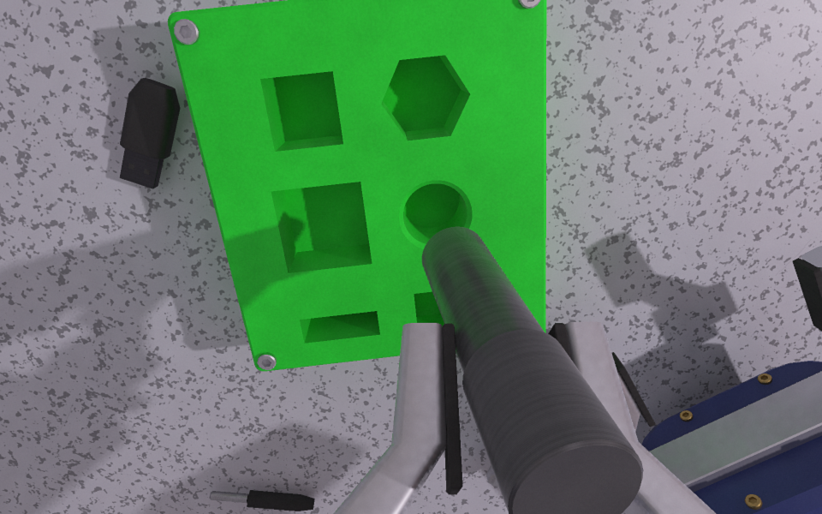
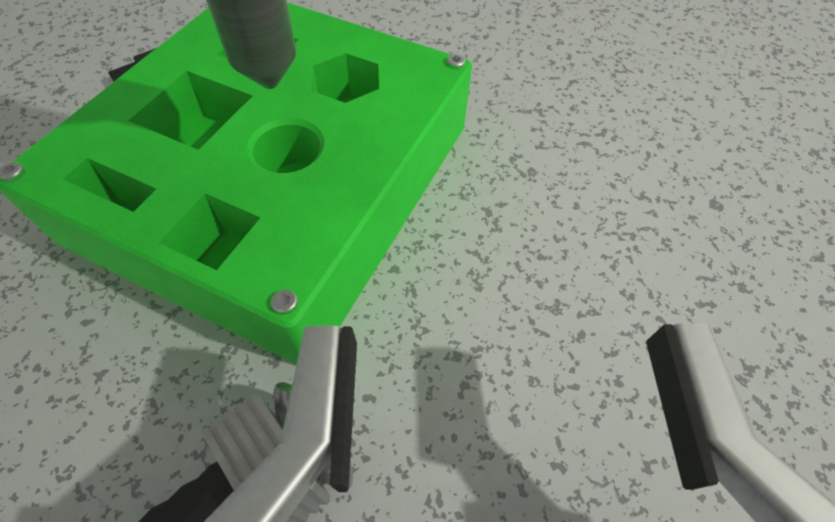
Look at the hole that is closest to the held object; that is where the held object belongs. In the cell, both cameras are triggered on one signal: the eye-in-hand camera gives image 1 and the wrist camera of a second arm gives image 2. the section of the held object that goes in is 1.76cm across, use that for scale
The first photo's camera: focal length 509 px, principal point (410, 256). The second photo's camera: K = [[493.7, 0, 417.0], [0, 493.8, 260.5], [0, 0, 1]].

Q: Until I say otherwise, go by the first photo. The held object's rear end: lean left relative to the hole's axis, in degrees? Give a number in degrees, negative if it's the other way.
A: -4.1
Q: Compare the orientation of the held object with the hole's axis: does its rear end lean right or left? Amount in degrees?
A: right, 4.1°
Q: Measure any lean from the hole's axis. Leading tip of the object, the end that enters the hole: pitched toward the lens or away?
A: Toward the lens
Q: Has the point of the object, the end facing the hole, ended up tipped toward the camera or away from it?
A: Toward the camera
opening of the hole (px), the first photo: (435, 216)
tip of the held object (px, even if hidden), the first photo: (445, 240)
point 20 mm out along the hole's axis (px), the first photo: (442, 236)
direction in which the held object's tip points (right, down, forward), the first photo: [-0.16, -0.45, 0.88]
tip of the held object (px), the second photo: (270, 82)
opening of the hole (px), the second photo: (285, 144)
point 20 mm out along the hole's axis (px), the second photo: (271, 93)
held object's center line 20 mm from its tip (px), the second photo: (252, 20)
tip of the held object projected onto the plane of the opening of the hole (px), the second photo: (287, 144)
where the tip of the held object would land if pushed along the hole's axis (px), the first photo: (436, 215)
